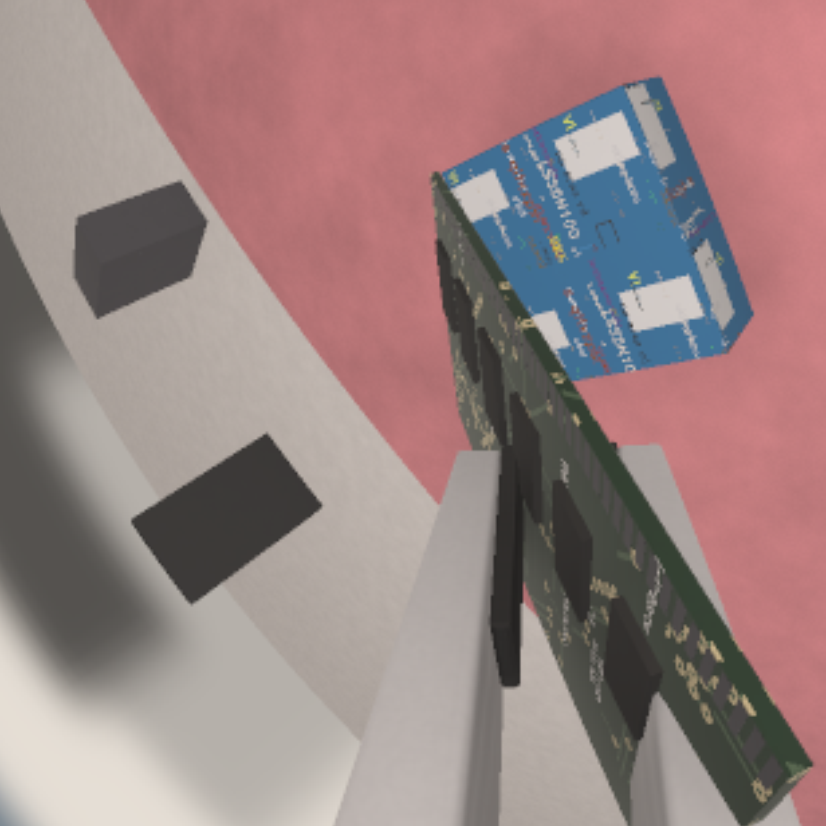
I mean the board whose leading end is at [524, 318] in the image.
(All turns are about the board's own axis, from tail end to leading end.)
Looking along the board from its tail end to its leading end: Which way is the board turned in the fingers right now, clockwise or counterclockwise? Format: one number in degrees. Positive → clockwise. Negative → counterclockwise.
18.8
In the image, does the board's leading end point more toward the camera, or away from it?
toward
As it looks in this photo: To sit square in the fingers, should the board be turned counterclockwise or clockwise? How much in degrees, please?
clockwise, 18.8°
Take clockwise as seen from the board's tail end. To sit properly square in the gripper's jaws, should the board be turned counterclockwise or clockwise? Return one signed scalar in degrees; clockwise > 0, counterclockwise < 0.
-18.8
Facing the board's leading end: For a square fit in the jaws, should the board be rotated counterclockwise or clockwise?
clockwise
